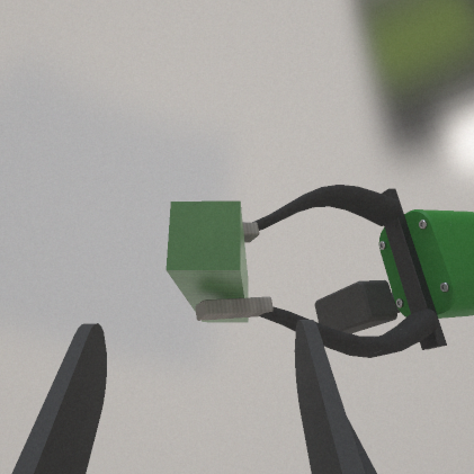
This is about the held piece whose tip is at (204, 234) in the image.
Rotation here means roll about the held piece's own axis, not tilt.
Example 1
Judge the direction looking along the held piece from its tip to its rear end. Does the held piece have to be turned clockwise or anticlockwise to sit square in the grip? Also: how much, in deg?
Anticlockwise, 9°
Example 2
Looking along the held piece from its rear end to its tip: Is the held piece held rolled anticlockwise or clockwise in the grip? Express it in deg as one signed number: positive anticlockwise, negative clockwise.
+9
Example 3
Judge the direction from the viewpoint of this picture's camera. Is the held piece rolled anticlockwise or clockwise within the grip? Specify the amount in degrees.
Clockwise, 9°
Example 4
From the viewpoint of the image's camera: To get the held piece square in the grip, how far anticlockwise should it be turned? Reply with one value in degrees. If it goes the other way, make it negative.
+9
